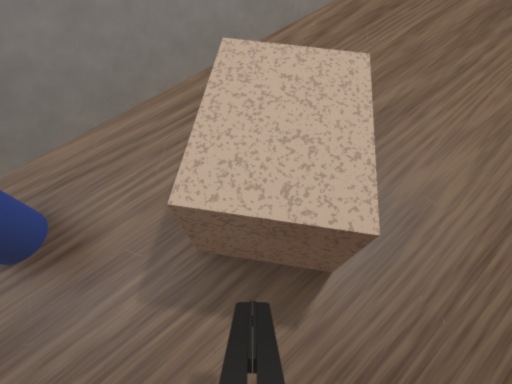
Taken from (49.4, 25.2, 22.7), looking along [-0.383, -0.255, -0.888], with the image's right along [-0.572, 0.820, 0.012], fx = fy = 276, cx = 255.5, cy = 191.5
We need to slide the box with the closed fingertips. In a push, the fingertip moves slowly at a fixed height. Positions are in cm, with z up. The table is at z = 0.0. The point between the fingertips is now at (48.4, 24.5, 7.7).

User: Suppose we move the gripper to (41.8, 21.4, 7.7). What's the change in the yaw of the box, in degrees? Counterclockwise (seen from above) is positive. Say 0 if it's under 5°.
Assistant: 0
